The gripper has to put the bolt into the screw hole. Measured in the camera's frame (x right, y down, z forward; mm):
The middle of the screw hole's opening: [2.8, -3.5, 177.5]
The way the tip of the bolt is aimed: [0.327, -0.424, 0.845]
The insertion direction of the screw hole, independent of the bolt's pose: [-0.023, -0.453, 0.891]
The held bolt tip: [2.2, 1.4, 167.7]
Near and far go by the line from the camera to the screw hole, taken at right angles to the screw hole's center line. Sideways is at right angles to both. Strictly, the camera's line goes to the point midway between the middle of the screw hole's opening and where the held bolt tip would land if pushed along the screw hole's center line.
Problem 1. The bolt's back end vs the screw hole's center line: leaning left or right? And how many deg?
Left, 20.3°

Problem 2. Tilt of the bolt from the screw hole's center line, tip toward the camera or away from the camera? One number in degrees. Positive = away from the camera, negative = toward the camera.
+1.9

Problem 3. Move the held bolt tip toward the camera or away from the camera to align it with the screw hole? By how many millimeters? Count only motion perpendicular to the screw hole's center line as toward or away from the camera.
0 mm

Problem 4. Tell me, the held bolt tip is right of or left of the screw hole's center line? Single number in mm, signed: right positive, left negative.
-1
